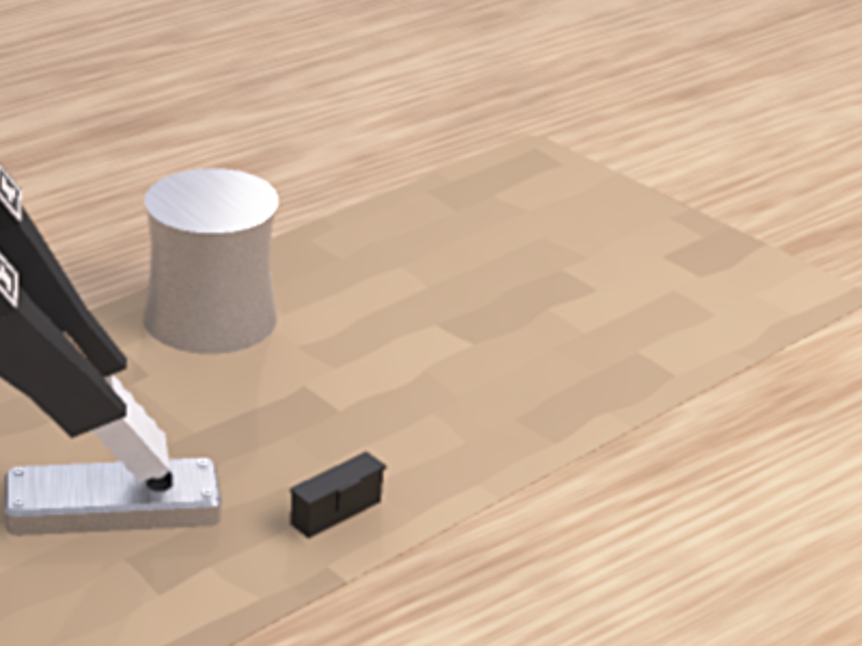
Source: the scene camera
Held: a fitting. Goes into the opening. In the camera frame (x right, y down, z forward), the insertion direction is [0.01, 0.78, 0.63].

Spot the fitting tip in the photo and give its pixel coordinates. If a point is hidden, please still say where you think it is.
(159, 466)
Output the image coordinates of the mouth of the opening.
(159, 479)
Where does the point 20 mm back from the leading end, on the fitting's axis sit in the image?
(132, 436)
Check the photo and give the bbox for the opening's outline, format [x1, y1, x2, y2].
[146, 468, 172, 491]
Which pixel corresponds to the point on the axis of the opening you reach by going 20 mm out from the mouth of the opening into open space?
(159, 437)
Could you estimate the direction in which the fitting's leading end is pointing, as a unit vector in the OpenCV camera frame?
[0.50, 0.53, 0.68]
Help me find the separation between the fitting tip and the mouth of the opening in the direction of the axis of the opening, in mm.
4
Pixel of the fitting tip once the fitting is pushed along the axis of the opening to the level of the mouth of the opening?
(159, 474)
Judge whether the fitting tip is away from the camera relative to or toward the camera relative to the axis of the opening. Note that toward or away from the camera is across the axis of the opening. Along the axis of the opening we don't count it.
Away
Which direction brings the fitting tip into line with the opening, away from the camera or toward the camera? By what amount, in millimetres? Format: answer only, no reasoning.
3 mm toward
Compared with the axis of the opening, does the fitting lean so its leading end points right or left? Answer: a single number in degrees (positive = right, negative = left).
+29
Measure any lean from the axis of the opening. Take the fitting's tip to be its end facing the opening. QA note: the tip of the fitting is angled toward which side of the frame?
Right
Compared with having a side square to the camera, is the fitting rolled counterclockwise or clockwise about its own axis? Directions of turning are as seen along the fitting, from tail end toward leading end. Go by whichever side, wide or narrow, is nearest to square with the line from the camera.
Clockwise
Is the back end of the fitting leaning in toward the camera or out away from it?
toward
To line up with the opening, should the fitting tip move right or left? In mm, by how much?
0 mm
